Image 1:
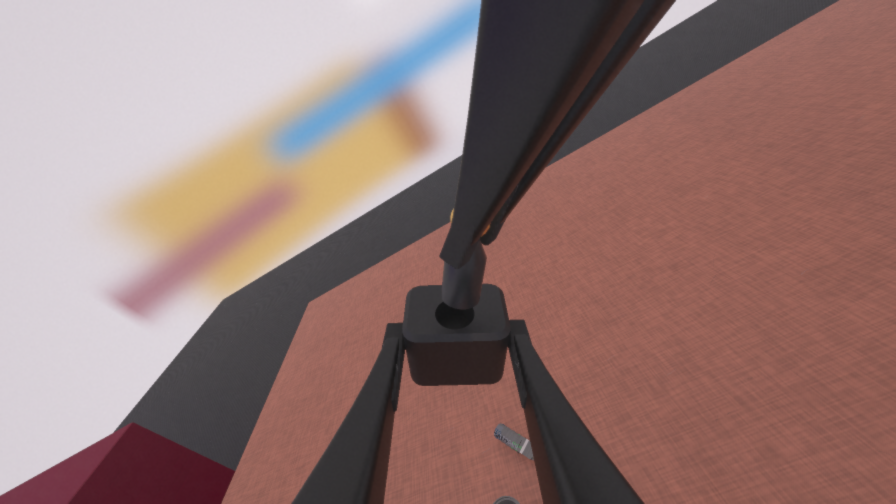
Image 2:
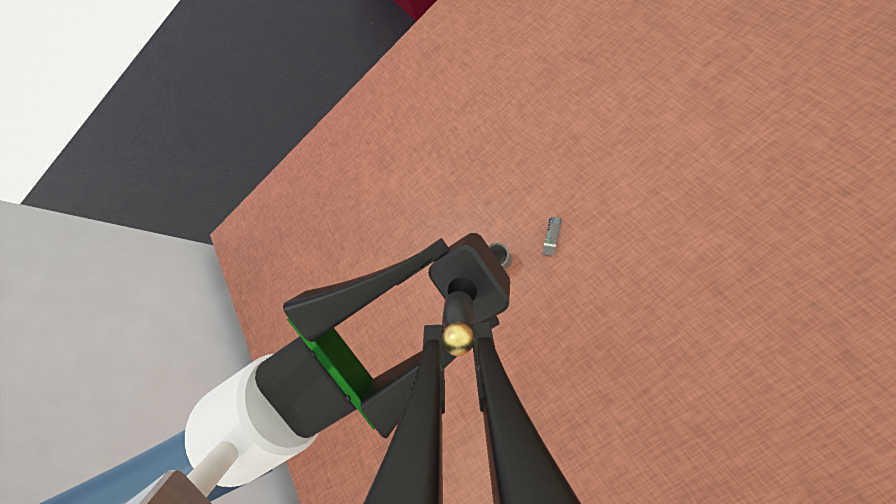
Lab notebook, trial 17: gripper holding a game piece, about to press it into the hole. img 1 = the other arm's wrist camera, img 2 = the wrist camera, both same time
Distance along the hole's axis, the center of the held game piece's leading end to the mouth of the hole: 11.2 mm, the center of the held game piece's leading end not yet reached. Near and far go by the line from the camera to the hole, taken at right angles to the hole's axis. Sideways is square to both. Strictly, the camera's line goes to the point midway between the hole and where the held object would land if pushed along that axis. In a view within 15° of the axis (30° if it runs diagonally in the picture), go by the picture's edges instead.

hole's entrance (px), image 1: (454, 313)
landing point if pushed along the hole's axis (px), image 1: (460, 316)
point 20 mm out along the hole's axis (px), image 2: (455, 306)
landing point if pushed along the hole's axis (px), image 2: (462, 295)
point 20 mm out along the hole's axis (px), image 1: (454, 277)
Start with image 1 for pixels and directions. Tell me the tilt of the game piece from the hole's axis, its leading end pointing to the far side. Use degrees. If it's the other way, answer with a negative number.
-8
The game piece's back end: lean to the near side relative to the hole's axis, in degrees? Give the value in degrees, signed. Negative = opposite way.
-8
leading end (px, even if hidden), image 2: (458, 304)
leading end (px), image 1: (460, 297)
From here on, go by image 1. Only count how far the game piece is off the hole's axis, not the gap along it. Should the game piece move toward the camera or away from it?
away
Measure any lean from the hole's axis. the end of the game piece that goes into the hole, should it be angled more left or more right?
right
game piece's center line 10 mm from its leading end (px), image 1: (463, 276)
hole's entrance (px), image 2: (462, 291)
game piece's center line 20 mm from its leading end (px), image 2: (458, 323)
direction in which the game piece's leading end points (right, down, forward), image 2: [0.04, -0.28, 0.96]
